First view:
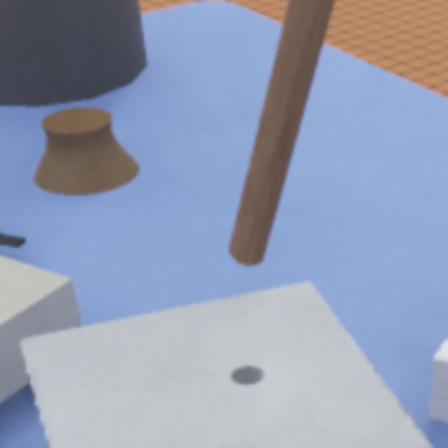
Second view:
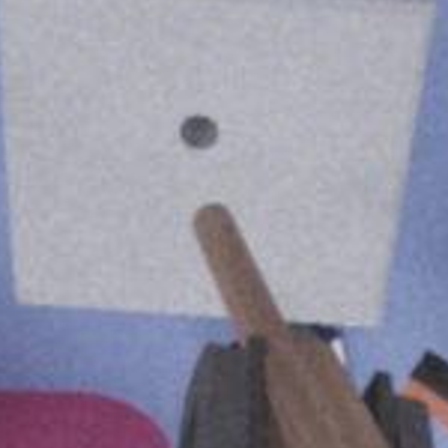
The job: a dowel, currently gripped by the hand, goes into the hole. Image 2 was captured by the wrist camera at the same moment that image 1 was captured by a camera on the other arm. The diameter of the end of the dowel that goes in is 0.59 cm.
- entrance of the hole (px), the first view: [247, 375]
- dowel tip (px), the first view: [244, 258]
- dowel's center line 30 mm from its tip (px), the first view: [294, 66]
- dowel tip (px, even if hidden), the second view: [211, 220]
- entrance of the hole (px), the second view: [199, 132]
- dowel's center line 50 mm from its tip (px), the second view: [288, 390]
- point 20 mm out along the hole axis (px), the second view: [192, 209]
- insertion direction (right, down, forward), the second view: [0.01, -0.69, 0.73]
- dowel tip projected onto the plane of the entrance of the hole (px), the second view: [217, 131]
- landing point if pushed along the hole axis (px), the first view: [254, 382]
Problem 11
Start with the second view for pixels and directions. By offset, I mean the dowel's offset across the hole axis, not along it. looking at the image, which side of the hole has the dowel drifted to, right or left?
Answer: right
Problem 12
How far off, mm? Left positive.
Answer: -2.8 mm
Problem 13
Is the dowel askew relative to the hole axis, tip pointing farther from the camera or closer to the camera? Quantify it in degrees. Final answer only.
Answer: farther, 15°
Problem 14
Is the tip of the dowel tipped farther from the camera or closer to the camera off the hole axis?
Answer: farther
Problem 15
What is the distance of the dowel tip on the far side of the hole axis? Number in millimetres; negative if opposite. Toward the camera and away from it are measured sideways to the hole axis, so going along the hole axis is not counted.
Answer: -0.5
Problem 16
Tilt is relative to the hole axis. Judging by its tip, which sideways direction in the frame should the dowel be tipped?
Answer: Right
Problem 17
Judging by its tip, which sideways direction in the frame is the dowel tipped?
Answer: Left
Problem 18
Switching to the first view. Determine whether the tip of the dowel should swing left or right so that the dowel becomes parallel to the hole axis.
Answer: right
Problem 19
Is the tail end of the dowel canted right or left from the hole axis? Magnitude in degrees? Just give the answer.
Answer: right, 17°
